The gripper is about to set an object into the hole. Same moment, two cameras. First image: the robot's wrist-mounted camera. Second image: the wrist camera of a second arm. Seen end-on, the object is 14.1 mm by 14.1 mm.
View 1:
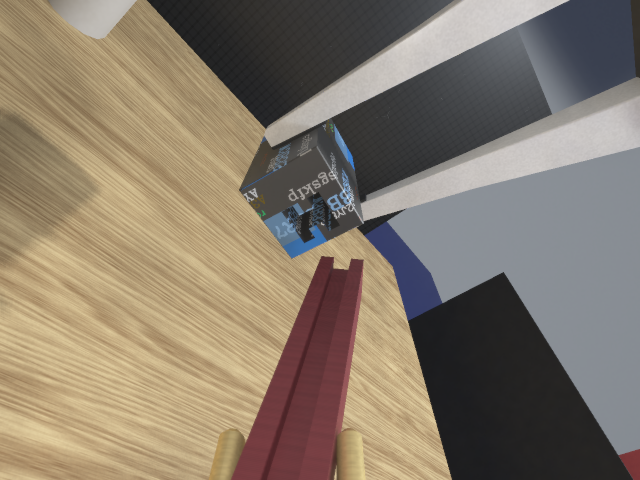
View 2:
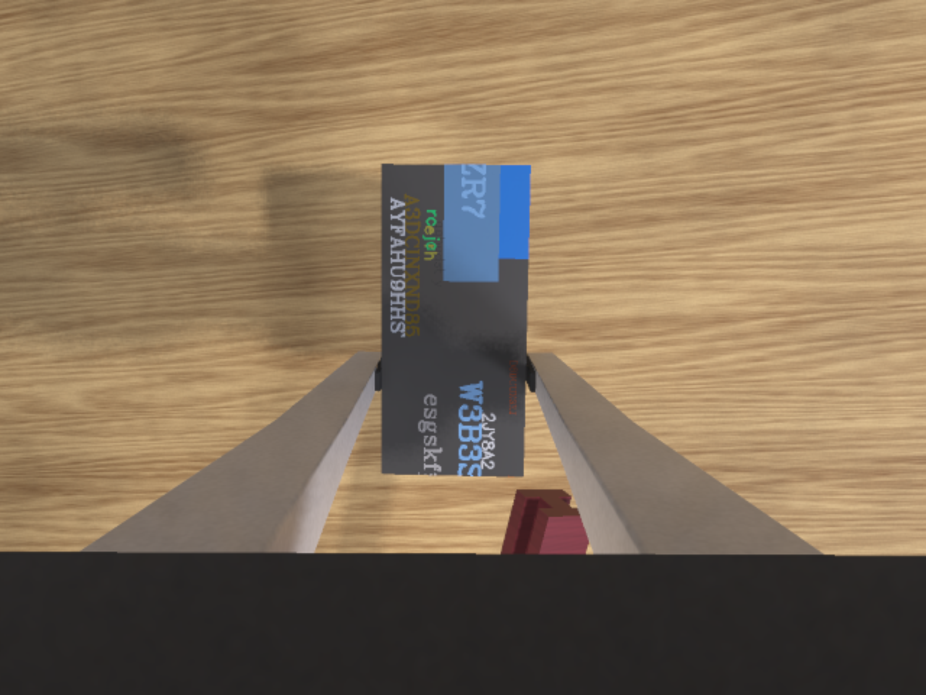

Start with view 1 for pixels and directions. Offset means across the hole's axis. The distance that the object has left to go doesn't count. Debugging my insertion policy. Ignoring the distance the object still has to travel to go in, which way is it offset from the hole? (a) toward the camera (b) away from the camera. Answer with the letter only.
b
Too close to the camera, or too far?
Too far.
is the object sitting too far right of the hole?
yes
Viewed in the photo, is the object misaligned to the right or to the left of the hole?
Right
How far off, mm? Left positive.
-10.3 mm
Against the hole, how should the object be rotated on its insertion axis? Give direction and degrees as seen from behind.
Anticlockwise 30°
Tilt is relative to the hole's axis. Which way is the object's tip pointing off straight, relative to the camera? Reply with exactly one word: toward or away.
away
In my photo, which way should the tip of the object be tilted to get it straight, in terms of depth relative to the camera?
Toward the camera
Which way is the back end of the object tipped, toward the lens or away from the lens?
Toward the lens
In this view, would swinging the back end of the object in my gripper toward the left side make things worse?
Yes
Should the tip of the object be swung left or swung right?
It should be swung left.
